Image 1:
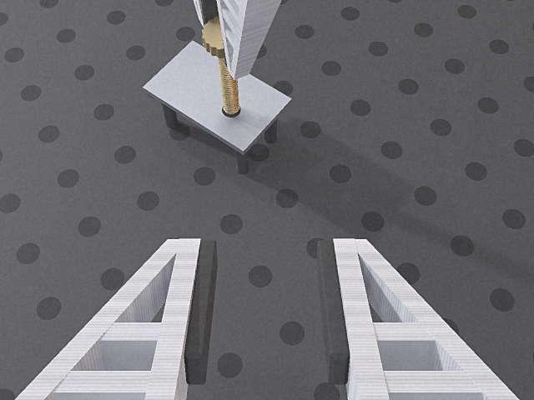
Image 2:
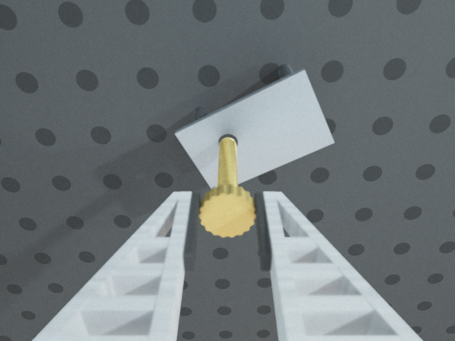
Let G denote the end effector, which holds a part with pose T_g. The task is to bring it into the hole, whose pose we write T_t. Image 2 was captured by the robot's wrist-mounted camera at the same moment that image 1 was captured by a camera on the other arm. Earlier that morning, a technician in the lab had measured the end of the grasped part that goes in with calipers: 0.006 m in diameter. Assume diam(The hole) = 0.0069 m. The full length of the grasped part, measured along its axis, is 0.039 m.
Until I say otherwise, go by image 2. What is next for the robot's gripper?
It's lined up and straight, so slide it straight in.
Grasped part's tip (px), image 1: (231, 107)
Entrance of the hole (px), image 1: (231, 109)
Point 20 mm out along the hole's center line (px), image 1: (228, 73)
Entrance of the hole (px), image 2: (228, 142)
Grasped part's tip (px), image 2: (227, 144)
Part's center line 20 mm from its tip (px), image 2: (227, 176)
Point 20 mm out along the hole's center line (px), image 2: (228, 173)
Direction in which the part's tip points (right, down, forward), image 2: [0.00, -0.53, 0.85]
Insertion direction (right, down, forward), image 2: [0.00, -0.53, 0.85]
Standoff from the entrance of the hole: 1.2 mm
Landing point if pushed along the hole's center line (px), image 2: (227, 142)
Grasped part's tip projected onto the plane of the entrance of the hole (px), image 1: (231, 109)
